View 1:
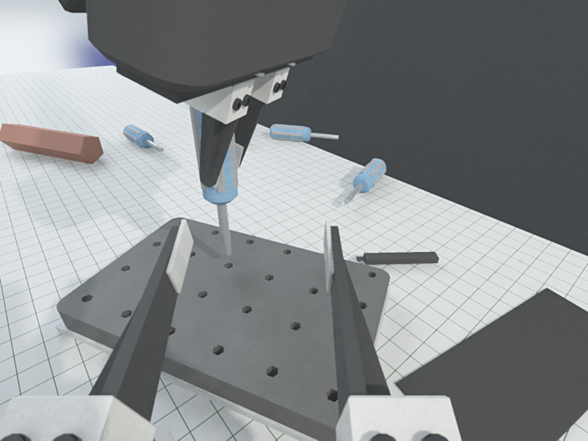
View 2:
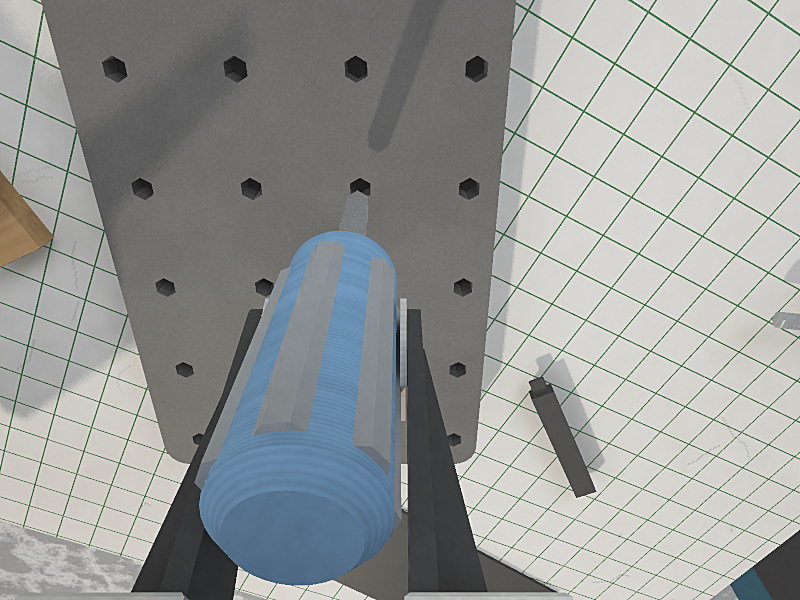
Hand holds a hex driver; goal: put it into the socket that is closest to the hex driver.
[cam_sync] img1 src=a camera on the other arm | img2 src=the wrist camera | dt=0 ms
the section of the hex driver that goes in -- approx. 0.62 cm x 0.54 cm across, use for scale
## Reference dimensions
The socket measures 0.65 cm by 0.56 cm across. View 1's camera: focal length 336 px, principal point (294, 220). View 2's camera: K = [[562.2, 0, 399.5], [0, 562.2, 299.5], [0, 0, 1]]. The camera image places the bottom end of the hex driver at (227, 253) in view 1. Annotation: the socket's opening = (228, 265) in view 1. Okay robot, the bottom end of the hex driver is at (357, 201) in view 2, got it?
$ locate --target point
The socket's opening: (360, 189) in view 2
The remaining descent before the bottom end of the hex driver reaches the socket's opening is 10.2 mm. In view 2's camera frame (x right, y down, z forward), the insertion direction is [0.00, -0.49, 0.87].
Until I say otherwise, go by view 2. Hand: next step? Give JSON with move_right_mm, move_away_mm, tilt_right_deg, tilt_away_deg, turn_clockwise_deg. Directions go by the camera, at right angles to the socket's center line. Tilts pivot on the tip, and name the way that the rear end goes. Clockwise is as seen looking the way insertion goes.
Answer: {"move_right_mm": 0.0, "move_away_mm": 0.0, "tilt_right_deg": 0, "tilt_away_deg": 0, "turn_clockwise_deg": 0}
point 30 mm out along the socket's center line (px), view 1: (224, 229)
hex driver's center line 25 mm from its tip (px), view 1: (223, 222)
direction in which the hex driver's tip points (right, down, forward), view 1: [-0.02, 0.84, 0.53]
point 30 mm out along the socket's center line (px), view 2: (352, 230)
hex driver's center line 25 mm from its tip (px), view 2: (350, 239)
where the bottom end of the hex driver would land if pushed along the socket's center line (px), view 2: (360, 189)
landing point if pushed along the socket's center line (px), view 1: (228, 265)

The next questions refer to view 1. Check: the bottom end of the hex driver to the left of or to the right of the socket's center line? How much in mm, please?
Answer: 0 mm
